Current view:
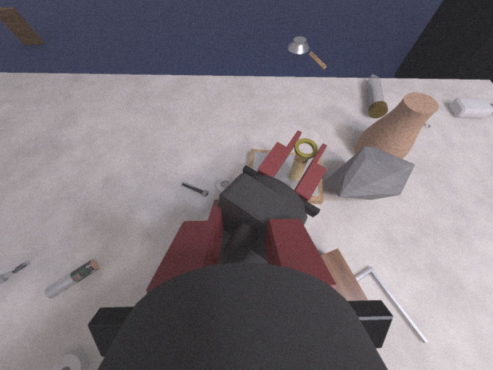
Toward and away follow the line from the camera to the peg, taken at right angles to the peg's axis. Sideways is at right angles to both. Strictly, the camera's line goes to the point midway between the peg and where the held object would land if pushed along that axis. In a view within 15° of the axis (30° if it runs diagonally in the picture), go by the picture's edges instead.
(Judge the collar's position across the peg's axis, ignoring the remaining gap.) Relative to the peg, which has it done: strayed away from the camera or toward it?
away
